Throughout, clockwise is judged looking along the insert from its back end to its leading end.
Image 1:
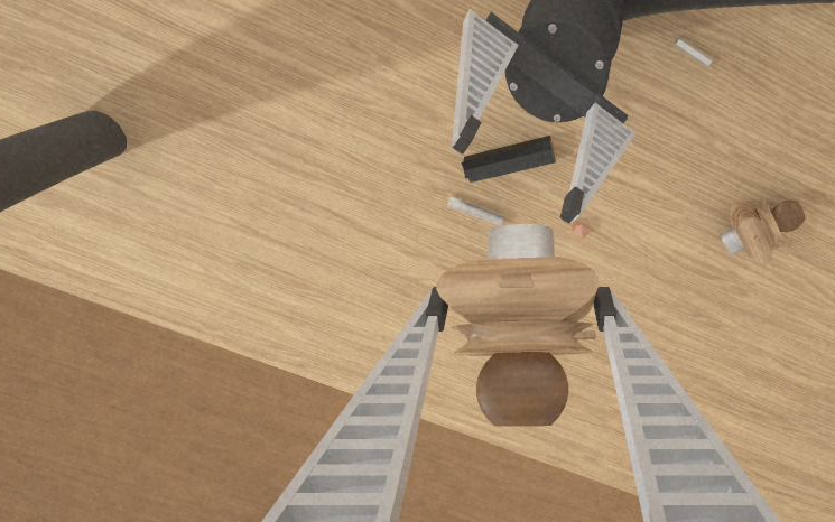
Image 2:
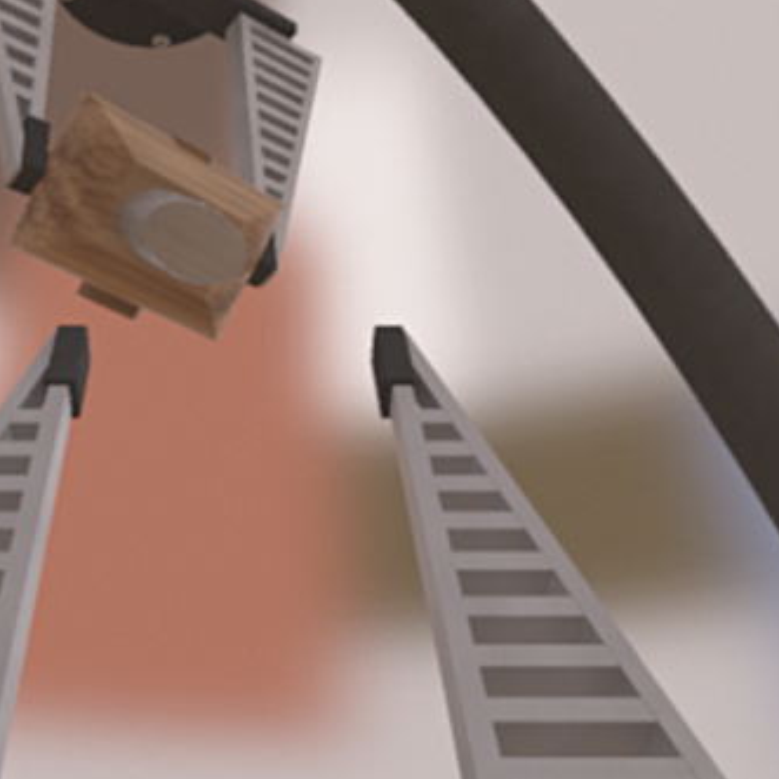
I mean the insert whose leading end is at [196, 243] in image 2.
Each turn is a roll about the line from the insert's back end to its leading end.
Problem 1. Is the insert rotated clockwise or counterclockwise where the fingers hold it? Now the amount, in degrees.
counterclockwise, 5°
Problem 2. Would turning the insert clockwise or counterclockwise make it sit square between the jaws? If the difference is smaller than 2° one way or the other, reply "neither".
clockwise
